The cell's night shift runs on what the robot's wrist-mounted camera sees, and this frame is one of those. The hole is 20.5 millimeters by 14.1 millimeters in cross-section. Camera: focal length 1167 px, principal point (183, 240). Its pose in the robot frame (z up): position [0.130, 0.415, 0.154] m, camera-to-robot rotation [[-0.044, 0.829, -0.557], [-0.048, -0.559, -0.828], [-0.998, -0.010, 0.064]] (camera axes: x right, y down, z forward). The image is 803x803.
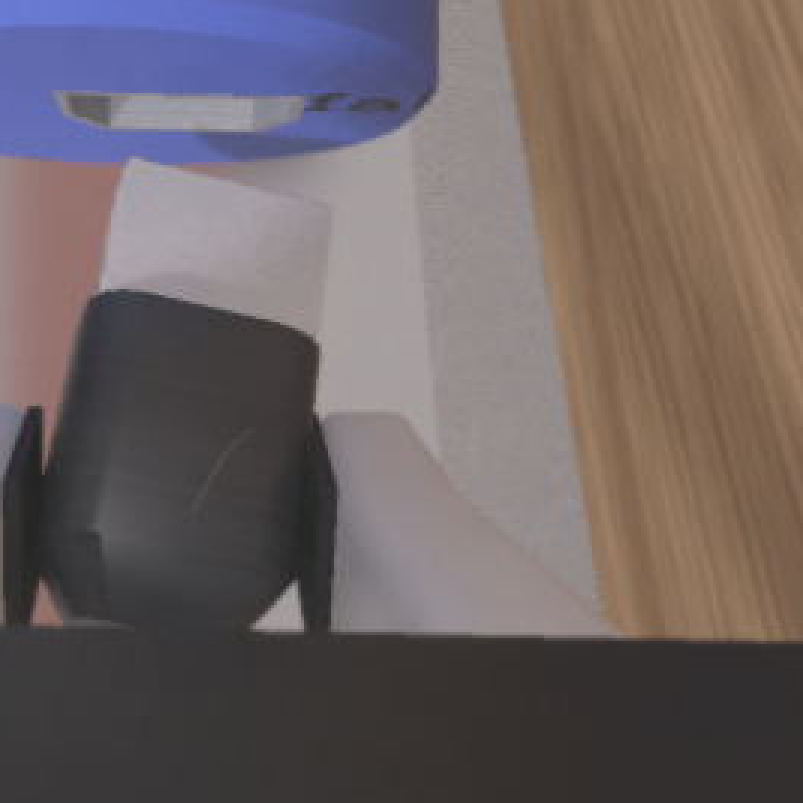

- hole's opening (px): (180, 113)
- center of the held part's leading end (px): (216, 212)
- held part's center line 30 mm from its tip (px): (167, 504)
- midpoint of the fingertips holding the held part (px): (170, 488)
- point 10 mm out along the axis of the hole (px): (178, 219)
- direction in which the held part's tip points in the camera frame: [0.16, -0.88, 0.45]
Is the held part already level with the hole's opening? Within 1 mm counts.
no
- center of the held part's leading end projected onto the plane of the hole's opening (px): (217, 132)
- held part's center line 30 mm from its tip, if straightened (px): (210, 515)
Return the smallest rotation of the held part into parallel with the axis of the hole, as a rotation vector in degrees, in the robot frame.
[3, 6, -21]
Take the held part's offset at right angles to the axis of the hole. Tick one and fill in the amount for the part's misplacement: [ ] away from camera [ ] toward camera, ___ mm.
Away from camera, 9 mm
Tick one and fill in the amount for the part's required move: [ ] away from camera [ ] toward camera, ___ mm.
Toward camera, 9 mm
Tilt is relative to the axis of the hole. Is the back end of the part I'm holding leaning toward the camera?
Yes.
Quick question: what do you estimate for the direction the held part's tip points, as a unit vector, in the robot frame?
[-0.99, 0.11, -0.12]
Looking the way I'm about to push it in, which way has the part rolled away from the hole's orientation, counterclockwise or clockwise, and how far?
Clockwise, 10°.
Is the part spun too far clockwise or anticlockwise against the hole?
clockwise
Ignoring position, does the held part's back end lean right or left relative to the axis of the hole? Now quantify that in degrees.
left, 8°
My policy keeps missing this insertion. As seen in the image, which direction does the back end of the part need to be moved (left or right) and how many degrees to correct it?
Right, 8 degrees
